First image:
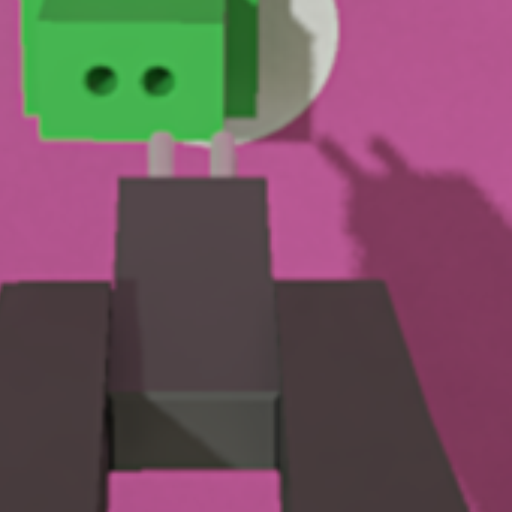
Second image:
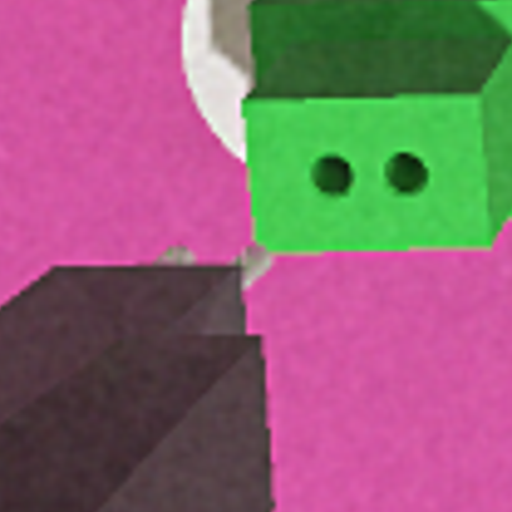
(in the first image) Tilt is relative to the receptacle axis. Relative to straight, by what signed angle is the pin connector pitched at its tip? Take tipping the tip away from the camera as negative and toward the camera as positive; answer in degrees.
+5°
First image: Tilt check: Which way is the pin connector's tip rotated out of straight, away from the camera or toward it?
The tip is rotated 5° toward the camera.
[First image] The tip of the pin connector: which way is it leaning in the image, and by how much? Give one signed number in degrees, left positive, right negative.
3°
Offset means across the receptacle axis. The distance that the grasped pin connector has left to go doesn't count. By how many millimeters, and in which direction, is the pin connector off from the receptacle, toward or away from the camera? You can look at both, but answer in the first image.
0.8 mm toward the camera
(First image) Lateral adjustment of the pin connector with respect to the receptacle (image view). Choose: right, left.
Left
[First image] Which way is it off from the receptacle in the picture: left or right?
Right
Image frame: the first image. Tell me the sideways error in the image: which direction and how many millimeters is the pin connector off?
Right, 4.1 mm
